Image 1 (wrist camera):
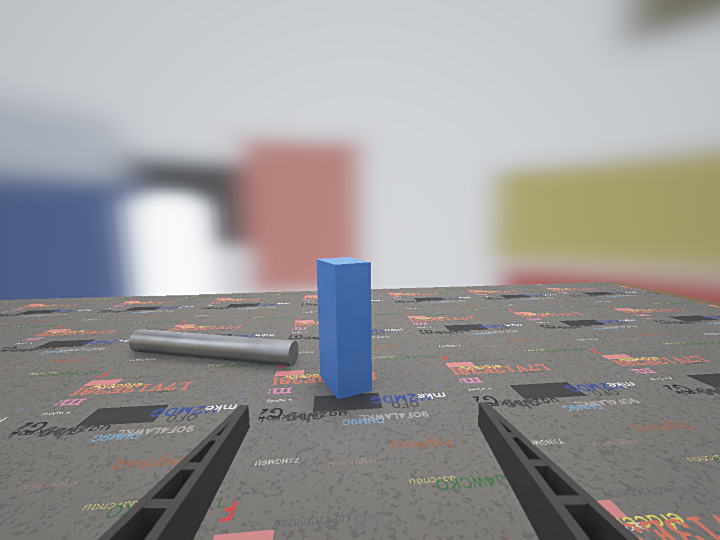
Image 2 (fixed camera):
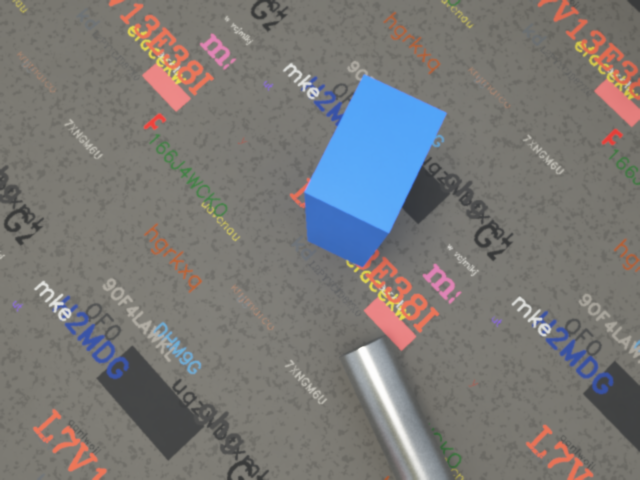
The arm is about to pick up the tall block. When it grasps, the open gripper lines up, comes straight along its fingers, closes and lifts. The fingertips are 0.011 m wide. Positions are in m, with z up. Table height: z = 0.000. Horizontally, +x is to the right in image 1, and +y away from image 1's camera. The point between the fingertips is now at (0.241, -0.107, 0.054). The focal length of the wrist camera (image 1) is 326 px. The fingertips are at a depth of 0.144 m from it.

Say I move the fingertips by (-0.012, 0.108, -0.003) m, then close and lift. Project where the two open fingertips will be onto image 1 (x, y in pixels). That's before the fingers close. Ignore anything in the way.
(281, 338) and (412, 336)

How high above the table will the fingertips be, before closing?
0.050 m

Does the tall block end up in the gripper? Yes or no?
No
